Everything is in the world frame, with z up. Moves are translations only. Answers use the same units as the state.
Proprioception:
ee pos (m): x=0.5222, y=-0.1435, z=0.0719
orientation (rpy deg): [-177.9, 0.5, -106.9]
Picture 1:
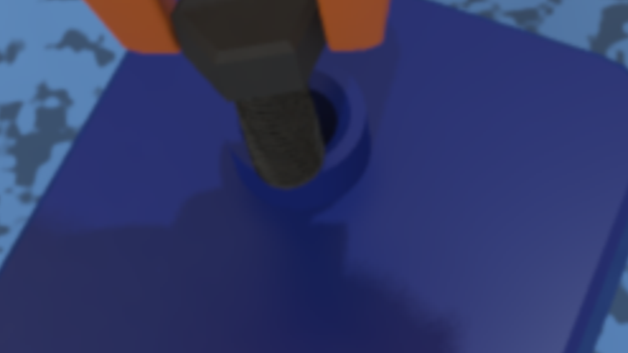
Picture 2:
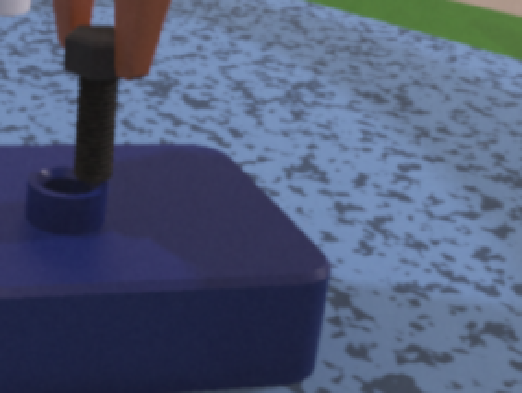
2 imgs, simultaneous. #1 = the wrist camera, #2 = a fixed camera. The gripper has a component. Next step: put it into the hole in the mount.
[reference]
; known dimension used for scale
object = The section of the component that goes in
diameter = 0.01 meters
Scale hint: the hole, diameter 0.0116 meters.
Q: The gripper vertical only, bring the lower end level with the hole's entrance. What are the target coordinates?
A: x=0.5222, y=-0.1435, z=0.0716
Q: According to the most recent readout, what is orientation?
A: [-177.9, 0.5, -106.9]
